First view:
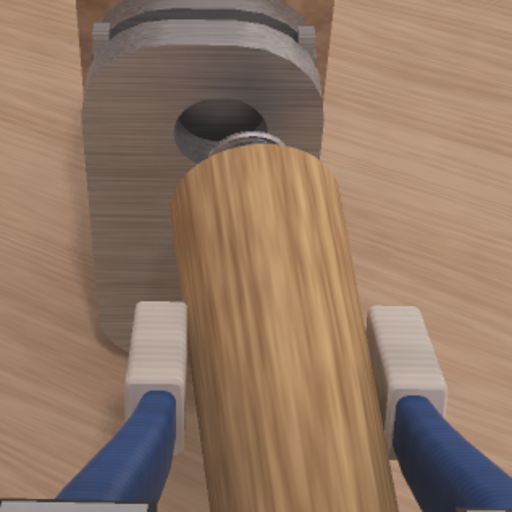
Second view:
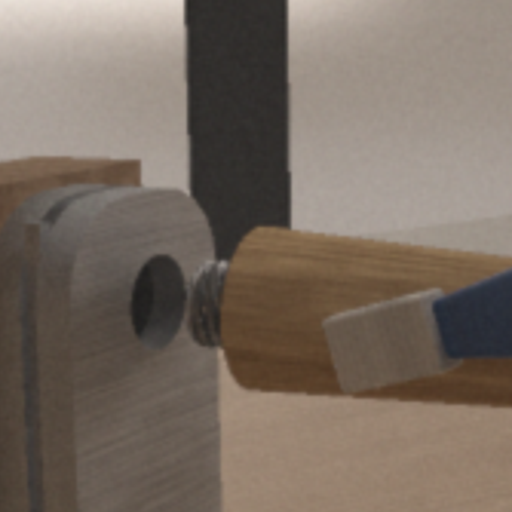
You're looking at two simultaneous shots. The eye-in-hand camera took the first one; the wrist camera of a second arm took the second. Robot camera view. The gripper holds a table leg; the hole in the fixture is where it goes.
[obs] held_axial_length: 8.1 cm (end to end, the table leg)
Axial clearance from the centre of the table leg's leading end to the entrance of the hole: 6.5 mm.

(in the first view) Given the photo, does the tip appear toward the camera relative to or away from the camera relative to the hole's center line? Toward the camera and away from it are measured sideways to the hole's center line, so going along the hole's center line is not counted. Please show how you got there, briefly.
The first view: tip at [248, 161], hole at [220, 134]
The second view: tip at [204, 303], hole at [159, 302]
Let g be the gap along the axis, d the offset away from the first view's camera, and s the offset to the right in the first view
s ≈ 4.9 mm
In the first view it looks 4.8 mm out along the axis: 0.67 g + 0.74 d - 0.02 s = 4.8
In the second view it looks -0.6 mm across the axis (down is positive): 0.96 d - 0.28 s = -0.6
Solving: g = 6.4 mm, d = 0.8 mm
=> away
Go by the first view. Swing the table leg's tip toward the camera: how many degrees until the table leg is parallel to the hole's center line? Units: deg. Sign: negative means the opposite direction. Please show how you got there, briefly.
Tip at [248, 161]
50 mm back along its center line: [289, 419]
If it were straight, that would be at [257, 418]
The difference has a component of 3.0 px away from the camera
At about 4.17 px/mm, that's 3.0 / 4.17 = 0.7 mm
Its tail end leans asin(0.7 / 50) = 1° that way, so its tip points toward the camera
=> -1
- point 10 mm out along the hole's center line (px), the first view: [220, 172]
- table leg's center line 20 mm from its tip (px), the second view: [306, 313]
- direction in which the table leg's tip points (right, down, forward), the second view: [-0.84, -0.07, 0.54]
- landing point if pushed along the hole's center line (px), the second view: [174, 300]
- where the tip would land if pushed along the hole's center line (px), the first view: [247, 136]
